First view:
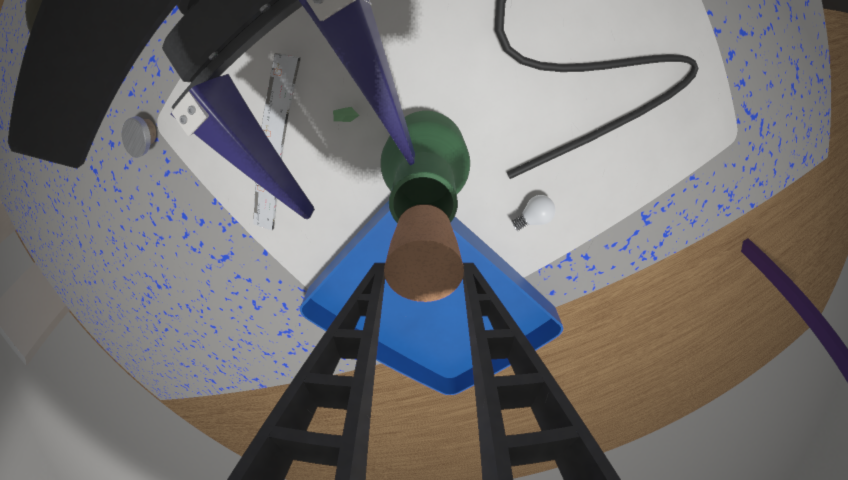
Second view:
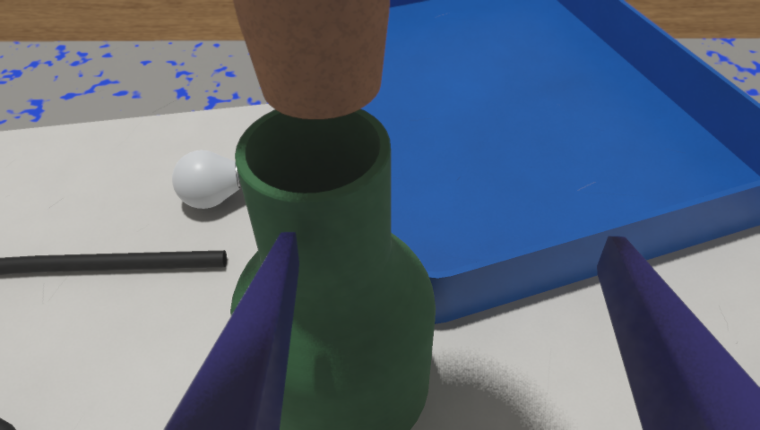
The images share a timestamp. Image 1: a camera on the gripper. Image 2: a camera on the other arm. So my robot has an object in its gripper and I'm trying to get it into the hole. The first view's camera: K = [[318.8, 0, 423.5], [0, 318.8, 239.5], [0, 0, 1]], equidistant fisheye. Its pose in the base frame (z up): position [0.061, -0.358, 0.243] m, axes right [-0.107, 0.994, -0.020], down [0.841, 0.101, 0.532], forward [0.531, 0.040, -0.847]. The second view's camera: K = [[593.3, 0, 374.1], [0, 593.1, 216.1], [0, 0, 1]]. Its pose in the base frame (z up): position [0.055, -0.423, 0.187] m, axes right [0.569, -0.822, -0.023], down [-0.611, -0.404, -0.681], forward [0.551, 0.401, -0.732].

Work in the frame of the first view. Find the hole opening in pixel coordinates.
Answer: (423, 205)
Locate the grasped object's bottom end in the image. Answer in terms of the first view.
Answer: (424, 228)
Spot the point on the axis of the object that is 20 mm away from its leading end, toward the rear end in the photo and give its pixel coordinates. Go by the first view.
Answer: (424, 254)
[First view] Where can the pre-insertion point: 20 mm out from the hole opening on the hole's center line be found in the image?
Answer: (422, 225)
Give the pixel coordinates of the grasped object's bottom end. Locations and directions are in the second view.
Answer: (321, 84)
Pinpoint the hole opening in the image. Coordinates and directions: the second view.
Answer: (312, 145)
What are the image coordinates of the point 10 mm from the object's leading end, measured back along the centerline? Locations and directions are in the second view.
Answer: (317, 40)
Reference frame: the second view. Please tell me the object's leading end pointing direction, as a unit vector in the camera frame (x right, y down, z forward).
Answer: [0.03, 0.71, 0.71]
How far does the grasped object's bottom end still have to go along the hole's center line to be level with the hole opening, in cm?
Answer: 1.17 cm
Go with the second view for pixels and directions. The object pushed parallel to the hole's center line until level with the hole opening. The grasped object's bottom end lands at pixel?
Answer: (326, 128)
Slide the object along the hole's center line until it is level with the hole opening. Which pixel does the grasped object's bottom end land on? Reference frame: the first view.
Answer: (424, 216)
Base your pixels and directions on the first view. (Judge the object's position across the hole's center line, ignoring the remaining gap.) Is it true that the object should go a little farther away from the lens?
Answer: No
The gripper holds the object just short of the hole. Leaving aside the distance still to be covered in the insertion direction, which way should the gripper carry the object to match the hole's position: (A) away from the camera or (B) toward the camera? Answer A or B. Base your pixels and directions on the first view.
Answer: B
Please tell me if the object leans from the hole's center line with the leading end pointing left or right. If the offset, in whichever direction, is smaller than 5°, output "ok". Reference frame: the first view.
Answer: ok
